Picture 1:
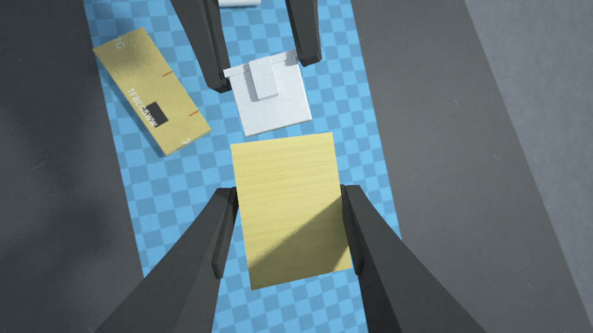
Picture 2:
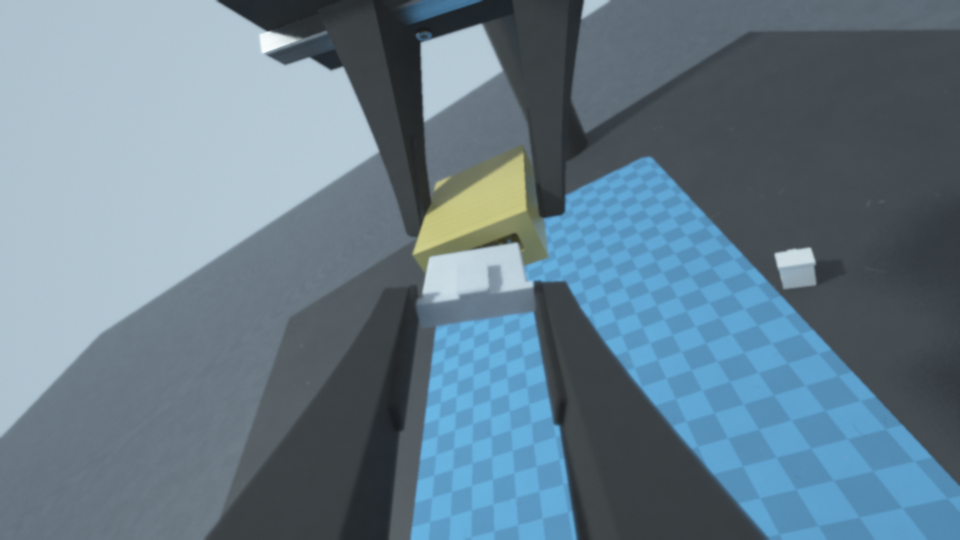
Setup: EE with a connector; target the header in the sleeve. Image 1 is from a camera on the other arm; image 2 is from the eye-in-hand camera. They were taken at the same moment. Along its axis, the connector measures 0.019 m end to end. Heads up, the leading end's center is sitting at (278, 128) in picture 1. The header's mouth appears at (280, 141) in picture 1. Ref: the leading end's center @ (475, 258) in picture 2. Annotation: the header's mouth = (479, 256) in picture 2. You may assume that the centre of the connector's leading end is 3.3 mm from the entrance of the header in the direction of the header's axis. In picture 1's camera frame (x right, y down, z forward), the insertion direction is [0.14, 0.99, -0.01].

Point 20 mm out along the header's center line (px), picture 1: (270, 72)
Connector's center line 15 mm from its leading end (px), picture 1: (265, 75)
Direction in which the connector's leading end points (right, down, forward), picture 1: [0.25, 0.96, 0.10]
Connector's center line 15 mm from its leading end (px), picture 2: (475, 297)
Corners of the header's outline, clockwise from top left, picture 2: (436, 262), (516, 231), (525, 250), (446, 278)
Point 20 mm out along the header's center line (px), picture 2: (473, 318)
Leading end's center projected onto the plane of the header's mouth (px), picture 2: (476, 249)
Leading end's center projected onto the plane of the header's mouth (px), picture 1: (280, 140)

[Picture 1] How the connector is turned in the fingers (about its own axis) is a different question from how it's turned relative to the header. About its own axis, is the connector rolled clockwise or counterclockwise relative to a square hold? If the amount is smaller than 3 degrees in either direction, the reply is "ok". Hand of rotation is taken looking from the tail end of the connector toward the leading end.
Counterclockwise

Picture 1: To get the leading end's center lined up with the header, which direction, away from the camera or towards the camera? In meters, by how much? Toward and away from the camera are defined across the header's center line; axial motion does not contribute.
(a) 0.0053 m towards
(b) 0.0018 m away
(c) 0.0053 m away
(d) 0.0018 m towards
b

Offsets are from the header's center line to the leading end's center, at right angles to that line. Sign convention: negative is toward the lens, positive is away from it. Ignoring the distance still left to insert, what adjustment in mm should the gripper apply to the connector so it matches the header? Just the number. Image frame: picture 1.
1.8

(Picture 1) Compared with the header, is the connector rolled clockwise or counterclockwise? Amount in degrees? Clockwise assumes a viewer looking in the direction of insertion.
Clockwise, 16 degrees

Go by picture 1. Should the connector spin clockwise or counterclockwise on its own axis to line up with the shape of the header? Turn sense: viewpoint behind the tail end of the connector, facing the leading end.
Counterclockwise

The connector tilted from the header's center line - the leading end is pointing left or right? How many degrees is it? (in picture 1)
Right, 6 degrees

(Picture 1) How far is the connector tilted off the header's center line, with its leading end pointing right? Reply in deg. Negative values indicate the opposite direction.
6

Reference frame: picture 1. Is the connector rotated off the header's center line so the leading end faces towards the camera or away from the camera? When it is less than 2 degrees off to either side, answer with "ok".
Away

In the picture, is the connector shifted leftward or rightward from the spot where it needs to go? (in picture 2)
It's shifted leftward.

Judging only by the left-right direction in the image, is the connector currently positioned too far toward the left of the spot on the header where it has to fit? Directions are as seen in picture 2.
Yes
